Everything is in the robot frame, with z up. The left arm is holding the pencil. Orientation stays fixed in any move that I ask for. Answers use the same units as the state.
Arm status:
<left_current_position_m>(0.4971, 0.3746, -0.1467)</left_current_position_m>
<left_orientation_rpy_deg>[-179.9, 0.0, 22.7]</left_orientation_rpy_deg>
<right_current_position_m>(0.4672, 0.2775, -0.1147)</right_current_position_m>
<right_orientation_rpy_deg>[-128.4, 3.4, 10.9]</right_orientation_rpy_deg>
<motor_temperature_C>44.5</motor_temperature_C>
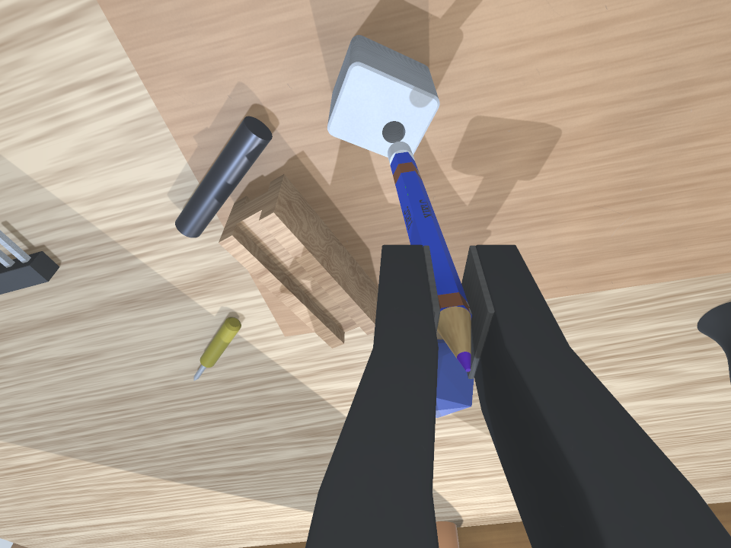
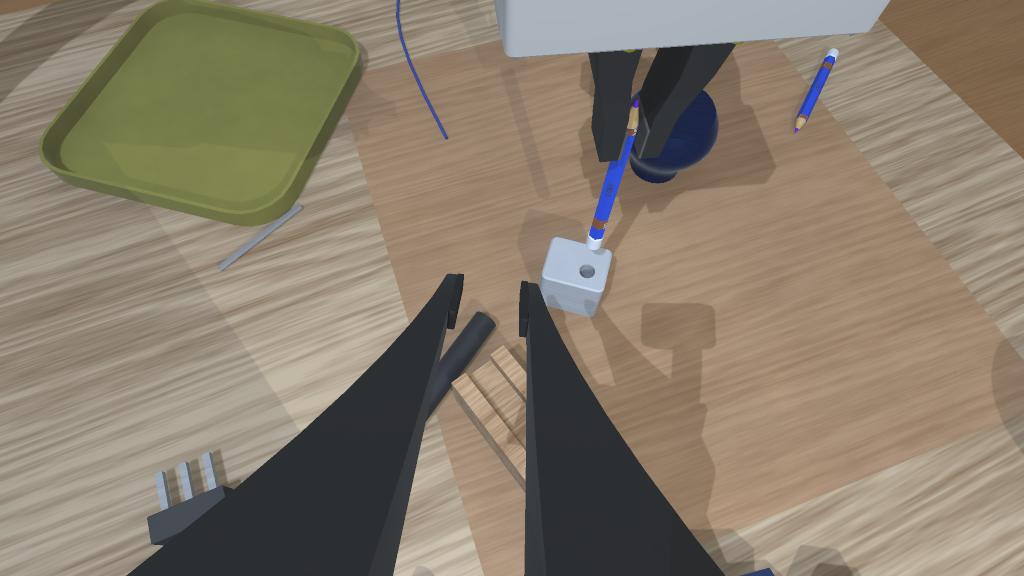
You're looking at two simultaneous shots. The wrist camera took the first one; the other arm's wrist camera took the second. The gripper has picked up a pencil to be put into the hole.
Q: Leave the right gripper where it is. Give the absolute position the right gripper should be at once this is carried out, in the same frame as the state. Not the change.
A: (0.4672, 0.2775, -0.1147)
